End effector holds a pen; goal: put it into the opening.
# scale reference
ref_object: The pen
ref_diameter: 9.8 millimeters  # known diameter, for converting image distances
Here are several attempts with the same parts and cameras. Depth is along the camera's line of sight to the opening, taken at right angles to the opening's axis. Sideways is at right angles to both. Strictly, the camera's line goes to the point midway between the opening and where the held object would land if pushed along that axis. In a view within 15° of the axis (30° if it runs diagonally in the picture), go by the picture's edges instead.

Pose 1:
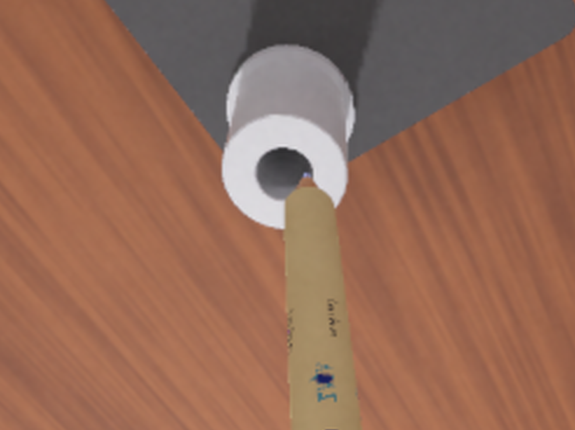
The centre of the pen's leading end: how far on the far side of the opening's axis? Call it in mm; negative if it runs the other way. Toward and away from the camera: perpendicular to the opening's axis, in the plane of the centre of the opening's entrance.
-6.1
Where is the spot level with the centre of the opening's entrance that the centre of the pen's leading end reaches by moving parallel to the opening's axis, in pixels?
[308, 151]
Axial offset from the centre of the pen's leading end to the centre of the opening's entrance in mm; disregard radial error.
11.1 mm

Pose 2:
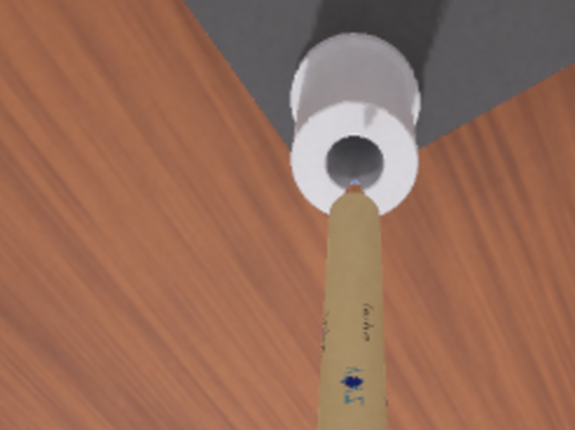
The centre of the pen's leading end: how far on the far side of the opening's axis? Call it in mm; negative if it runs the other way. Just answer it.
0.0
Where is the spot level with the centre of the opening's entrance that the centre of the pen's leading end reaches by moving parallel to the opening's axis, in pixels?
[354, 164]
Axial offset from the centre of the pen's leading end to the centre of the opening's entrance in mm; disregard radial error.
8.0 mm

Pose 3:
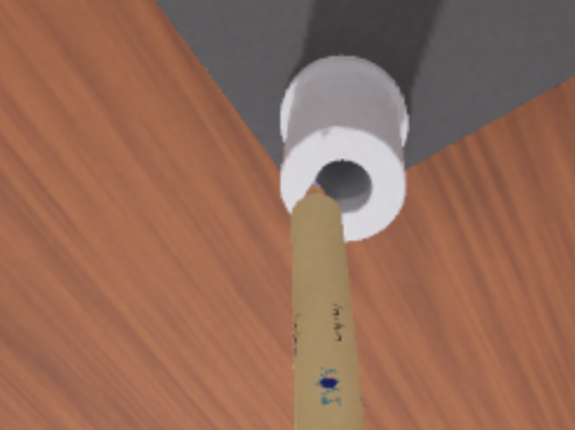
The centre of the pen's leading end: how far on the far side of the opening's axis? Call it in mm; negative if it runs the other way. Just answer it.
-4.0
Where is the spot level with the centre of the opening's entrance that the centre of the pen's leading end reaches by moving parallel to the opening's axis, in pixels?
[315, 168]
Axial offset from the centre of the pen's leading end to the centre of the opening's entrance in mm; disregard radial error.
6.8 mm

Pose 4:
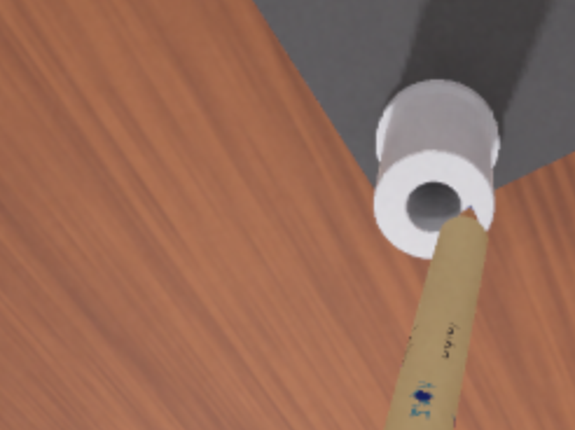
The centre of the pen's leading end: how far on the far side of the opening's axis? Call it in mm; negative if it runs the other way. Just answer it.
-6.4
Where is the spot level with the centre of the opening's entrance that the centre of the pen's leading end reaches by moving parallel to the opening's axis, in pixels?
[470, 181]
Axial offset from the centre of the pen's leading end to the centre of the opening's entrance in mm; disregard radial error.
11.4 mm

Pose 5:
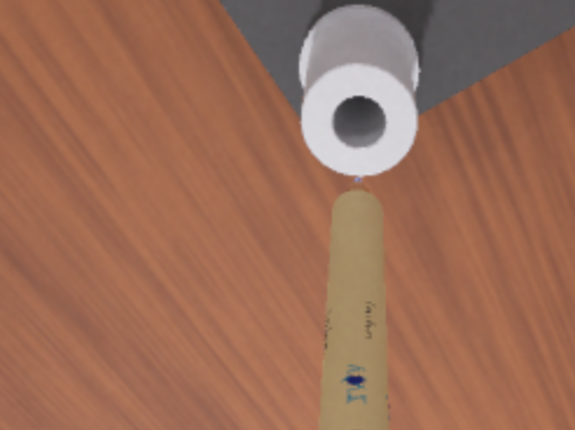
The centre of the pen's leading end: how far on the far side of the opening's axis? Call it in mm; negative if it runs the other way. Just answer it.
-0.5
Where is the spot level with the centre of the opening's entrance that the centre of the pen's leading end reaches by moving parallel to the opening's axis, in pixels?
[358, 120]
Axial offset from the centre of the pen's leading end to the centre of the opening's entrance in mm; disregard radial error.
28.9 mm

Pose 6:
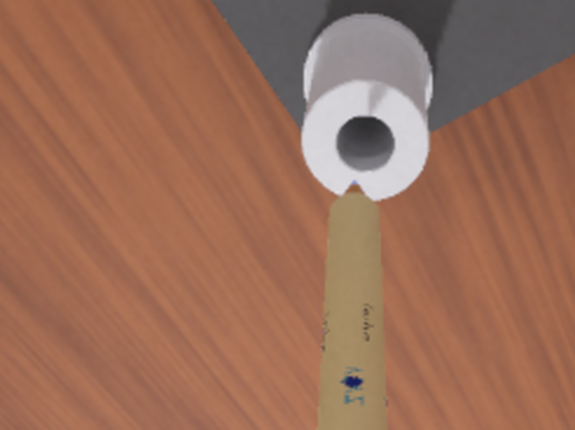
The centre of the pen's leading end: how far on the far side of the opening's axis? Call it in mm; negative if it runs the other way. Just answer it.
3.7
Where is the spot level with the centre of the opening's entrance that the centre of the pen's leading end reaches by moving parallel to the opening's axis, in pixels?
[356, 160]
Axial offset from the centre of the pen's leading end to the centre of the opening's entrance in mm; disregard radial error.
9.9 mm

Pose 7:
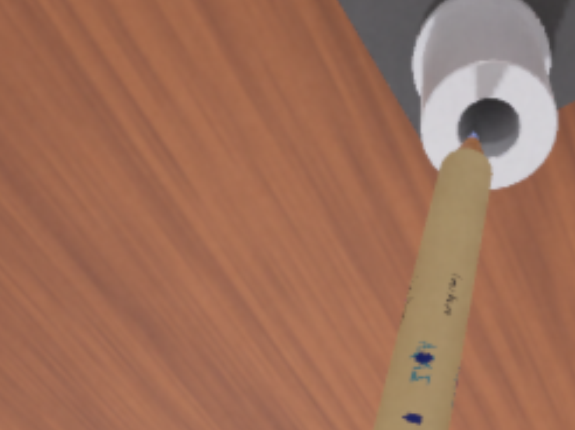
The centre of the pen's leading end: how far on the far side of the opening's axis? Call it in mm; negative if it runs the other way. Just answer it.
-0.6
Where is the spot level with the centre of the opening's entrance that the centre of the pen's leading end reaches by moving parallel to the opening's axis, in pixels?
[473, 128]
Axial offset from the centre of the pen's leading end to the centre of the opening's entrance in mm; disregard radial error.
2.9 mm

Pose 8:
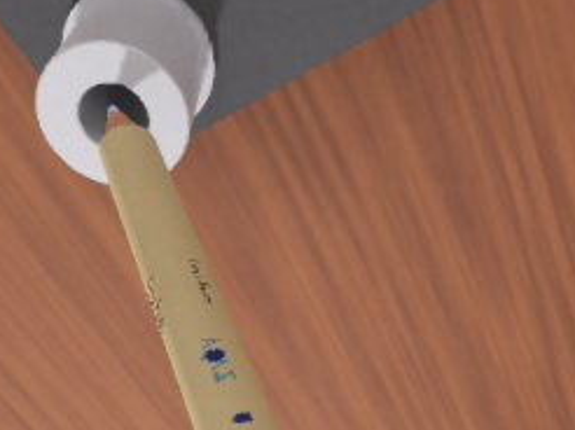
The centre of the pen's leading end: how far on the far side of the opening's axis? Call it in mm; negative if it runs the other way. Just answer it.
-2.2
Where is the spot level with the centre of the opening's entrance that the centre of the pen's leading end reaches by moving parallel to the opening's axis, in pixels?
[113, 104]
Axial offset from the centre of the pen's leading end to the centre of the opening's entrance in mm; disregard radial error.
1.6 mm
